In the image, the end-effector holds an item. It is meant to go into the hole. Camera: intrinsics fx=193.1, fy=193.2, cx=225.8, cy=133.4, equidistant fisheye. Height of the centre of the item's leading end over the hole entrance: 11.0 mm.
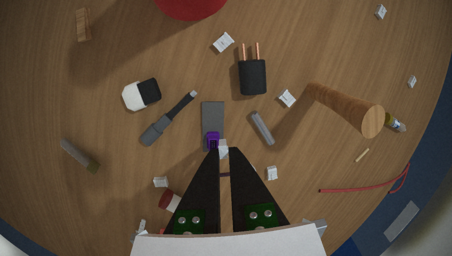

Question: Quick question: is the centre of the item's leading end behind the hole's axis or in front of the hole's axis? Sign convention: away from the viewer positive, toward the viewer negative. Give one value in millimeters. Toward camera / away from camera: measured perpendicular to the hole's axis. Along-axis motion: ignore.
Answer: -5.7

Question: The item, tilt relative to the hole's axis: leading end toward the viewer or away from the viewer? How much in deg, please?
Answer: 3° away

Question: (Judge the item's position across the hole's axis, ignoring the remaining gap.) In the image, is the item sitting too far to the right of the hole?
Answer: Yes

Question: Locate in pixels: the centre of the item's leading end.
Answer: [223, 144]

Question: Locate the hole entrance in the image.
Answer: [213, 145]

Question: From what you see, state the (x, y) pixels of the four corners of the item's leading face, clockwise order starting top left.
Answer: [219, 139], [225, 138], [227, 149], [220, 149]

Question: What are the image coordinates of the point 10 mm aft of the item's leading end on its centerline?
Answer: [223, 149]

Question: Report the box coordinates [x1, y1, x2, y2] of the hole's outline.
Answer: [209, 139, 216, 149]

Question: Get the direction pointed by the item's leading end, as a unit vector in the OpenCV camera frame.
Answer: [-0.01, -0.38, 0.92]

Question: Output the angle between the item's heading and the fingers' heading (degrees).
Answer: 8

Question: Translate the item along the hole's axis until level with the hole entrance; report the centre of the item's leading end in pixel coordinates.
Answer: [222, 139]
